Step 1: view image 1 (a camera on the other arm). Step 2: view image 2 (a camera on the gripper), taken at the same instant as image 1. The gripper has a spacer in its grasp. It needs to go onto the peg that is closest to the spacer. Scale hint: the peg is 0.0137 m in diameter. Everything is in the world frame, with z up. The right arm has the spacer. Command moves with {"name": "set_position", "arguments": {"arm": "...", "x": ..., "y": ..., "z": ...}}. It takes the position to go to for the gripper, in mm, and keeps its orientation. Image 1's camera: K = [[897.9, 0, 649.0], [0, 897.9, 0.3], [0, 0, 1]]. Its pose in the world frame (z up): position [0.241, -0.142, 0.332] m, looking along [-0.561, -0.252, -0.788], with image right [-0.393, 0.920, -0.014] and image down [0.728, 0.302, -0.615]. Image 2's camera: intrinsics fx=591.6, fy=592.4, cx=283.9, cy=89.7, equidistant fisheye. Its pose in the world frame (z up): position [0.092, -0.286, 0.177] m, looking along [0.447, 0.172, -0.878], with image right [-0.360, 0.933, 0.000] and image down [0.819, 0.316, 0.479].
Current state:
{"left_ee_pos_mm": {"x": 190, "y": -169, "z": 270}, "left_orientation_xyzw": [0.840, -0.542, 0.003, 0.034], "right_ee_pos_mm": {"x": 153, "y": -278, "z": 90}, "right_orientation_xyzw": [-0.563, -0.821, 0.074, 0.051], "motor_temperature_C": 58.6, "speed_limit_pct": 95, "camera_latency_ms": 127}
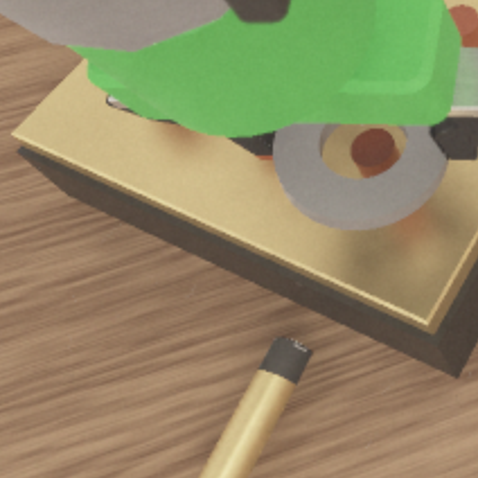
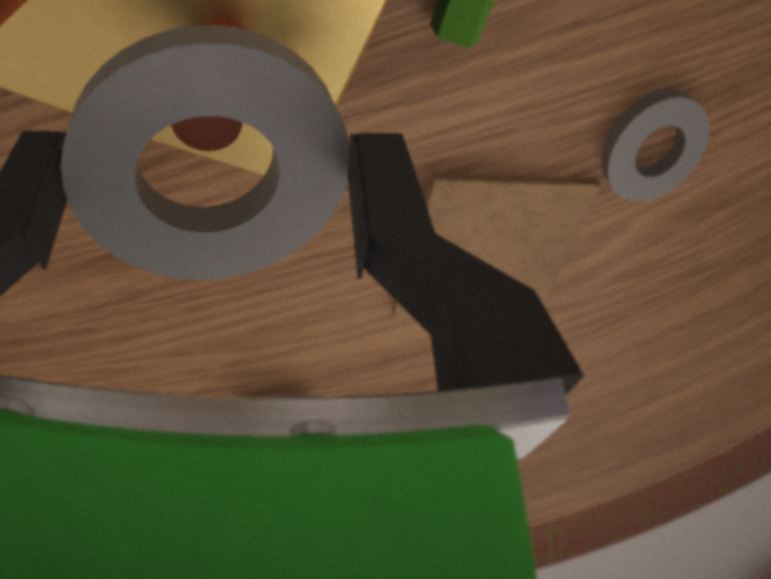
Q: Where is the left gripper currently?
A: {"x": 190, "y": -169, "z": 270}

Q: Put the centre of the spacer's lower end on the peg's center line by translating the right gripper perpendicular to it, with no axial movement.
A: {"name": "set_position", "arguments": {"arm": "right", "x": 149, "y": -280, "z": 90}}
